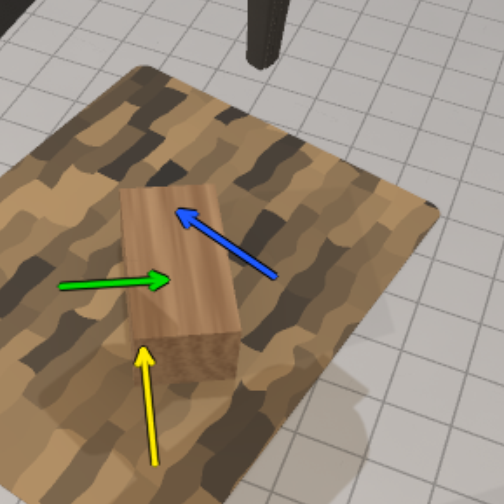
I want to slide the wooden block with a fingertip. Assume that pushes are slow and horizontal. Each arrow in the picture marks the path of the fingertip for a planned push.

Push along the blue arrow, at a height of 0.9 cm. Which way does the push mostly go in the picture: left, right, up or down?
left

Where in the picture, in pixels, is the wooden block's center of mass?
(176, 281)

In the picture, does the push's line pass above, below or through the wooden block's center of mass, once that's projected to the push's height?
Above it

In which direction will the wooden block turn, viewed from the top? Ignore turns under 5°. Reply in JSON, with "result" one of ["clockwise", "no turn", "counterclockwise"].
{"result": "counterclockwise"}
